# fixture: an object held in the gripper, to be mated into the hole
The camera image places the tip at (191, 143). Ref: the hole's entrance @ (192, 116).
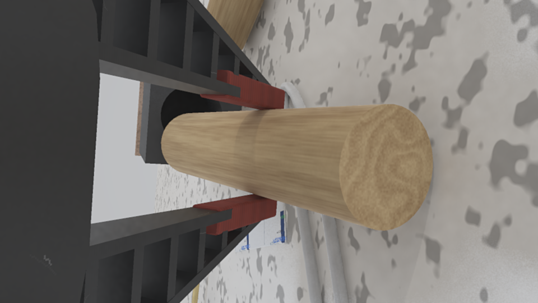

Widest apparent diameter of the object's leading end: 60 px
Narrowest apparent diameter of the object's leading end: 57 px
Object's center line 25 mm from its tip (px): (211, 146)
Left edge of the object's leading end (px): (161, 144)
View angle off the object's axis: 20°
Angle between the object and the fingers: 53°
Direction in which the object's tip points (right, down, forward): [-0.50, -0.05, 0.86]

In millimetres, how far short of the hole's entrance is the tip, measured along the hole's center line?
Unclear when looking along the axis: about 0 to 22 mm. A side view would settle it.
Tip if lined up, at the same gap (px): (193, 116)
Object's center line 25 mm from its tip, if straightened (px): (200, 147)
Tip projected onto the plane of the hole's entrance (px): (189, 143)

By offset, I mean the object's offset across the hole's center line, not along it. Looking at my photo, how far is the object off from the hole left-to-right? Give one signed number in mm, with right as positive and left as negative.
-1.4 mm

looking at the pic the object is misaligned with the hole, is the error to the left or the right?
to the left

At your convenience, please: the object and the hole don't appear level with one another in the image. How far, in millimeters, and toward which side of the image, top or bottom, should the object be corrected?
Toward the top, 12.9 mm

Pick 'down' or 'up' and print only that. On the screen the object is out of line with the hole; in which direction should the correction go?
up

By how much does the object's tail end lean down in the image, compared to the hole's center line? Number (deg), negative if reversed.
-1

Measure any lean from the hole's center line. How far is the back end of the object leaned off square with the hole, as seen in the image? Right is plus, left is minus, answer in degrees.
11°

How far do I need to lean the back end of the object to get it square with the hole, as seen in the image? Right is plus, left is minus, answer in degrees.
-11°
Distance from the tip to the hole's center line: 12.9 mm
